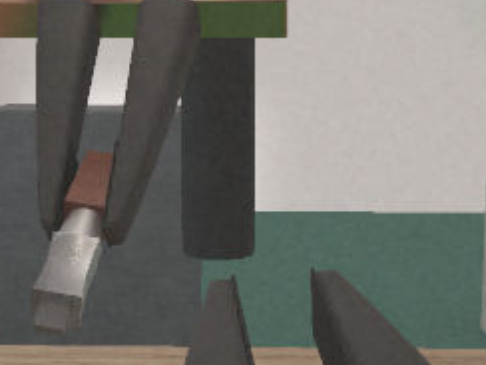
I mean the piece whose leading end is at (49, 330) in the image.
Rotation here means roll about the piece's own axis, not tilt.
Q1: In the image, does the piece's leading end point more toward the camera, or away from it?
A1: Toward
